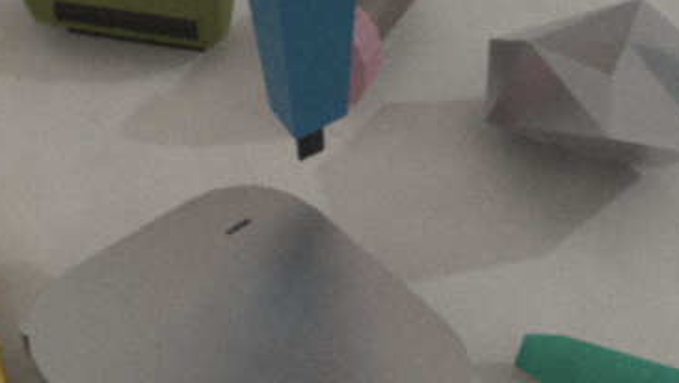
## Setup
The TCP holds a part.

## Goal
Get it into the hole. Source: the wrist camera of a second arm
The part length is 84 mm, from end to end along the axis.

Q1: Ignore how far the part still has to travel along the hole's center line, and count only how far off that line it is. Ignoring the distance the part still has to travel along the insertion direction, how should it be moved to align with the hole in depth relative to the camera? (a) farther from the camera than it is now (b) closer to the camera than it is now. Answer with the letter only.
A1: b
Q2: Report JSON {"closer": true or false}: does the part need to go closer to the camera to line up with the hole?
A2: {"closer": true}
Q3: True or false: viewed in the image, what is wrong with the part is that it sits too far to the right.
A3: True
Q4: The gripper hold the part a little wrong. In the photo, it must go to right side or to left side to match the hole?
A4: Left side
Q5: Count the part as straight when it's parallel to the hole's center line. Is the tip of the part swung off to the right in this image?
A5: Yes.
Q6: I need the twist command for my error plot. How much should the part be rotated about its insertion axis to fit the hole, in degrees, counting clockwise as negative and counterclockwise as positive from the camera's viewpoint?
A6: 11°
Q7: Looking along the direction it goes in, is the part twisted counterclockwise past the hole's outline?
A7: No.
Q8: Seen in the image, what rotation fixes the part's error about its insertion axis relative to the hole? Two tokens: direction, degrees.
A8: anticlockwise 11
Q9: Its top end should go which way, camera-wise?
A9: Away from the camera.
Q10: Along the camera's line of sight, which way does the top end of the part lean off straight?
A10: Toward the camera
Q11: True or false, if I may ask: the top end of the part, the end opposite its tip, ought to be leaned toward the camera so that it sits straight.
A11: False
